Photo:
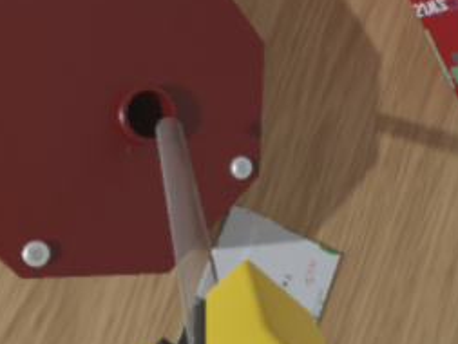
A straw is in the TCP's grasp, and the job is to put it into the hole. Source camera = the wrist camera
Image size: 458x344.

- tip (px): (169, 129)
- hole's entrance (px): (149, 114)
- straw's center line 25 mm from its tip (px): (177, 170)
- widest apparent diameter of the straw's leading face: 26 px
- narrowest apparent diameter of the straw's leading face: 24 px
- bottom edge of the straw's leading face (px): (170, 140)
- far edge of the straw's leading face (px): (182, 129)
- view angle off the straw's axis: 24 deg
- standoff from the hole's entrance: 13.6 mm
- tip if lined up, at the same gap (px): (168, 111)
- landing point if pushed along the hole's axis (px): (150, 131)
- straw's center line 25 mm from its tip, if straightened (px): (210, 124)
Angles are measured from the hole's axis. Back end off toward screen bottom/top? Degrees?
Toward screen bottom, 23°
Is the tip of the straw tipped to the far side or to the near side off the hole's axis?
far side
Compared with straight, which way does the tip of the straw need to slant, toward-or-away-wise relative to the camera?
Toward the camera
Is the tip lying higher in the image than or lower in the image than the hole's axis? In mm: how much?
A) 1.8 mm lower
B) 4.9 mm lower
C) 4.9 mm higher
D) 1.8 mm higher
B
